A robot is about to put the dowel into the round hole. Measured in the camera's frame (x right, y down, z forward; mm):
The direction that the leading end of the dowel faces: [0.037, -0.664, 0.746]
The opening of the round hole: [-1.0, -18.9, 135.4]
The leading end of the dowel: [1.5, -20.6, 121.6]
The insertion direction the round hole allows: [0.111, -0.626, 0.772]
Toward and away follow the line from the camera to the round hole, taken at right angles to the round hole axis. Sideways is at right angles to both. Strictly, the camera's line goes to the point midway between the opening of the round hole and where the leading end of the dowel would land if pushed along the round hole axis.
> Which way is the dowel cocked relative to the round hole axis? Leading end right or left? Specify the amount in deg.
Left, 5 degrees
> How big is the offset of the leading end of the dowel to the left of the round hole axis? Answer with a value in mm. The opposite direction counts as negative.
-2
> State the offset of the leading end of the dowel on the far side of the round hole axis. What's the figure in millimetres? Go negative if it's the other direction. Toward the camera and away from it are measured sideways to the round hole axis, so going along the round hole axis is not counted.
-11
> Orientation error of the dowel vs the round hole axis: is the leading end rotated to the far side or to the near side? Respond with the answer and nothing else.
Near side
